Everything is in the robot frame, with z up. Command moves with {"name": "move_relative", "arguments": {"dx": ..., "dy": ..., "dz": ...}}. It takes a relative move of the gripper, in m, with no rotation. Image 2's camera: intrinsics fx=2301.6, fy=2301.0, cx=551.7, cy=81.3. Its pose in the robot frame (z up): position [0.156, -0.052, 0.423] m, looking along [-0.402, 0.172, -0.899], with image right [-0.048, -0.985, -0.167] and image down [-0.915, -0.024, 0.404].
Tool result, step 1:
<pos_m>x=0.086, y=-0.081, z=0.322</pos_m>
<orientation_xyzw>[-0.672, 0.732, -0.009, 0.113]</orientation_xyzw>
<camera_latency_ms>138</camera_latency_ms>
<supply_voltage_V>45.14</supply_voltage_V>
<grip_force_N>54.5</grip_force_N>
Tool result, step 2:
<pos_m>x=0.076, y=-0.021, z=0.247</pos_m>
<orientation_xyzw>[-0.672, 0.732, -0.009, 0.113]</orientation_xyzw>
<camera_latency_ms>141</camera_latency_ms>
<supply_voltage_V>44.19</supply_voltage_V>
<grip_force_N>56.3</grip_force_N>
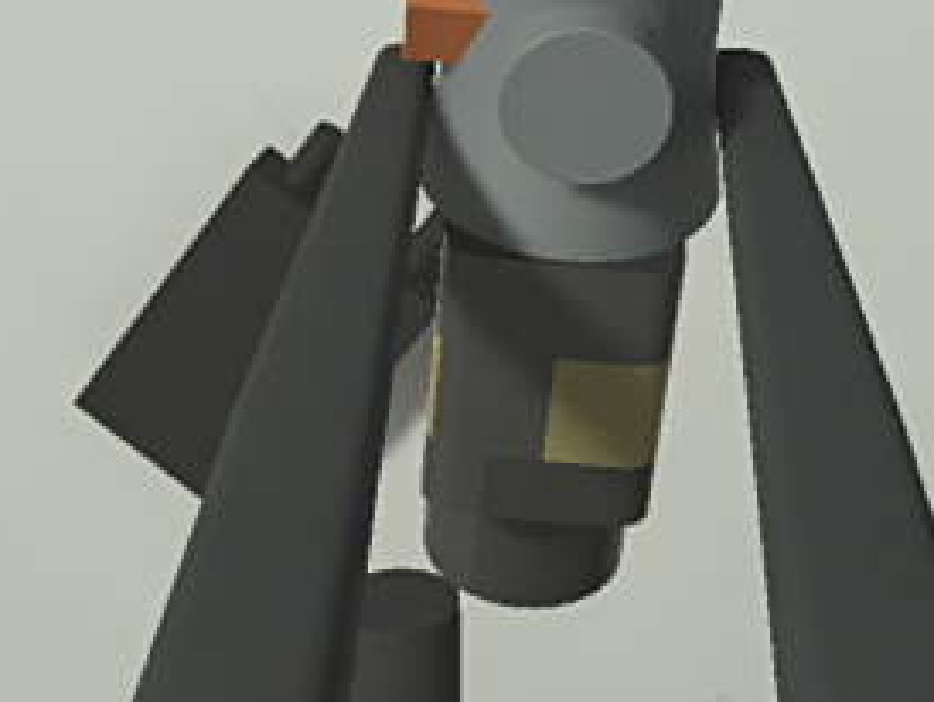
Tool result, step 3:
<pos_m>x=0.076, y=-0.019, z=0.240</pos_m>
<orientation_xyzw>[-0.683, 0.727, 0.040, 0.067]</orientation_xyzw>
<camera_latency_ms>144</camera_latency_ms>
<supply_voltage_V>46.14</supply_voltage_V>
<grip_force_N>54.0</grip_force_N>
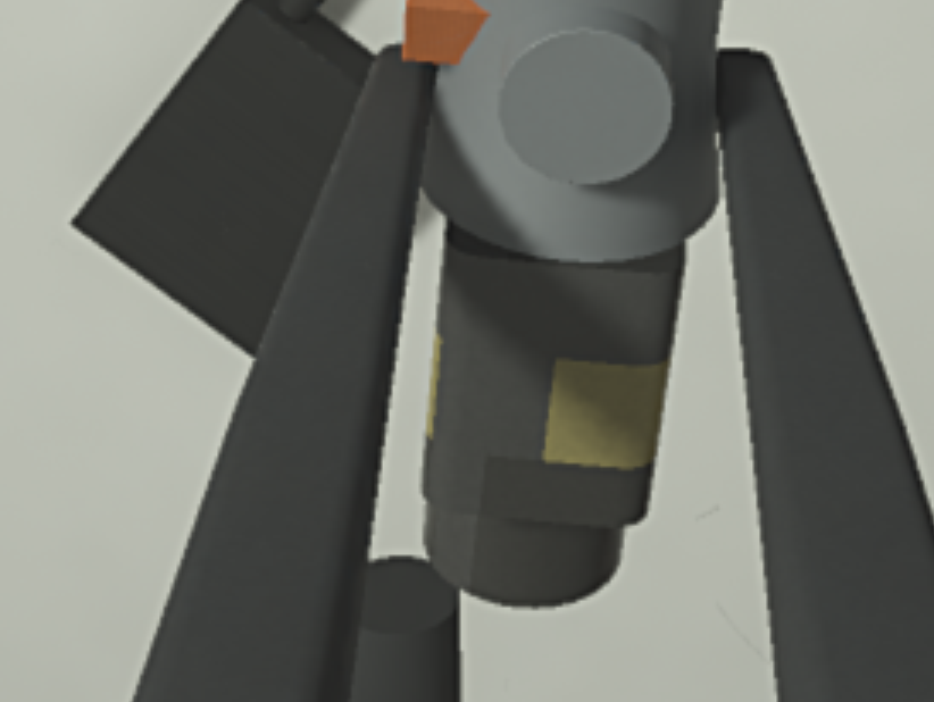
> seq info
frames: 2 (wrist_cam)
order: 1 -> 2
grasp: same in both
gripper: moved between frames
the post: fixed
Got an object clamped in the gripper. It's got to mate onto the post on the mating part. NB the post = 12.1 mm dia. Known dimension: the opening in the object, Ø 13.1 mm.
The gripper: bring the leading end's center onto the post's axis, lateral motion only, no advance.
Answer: {"name": "move_relative", "arguments": {"dx": 0.001, "dy": 0.012, "dz": 0.002}}

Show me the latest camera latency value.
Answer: 144 ms
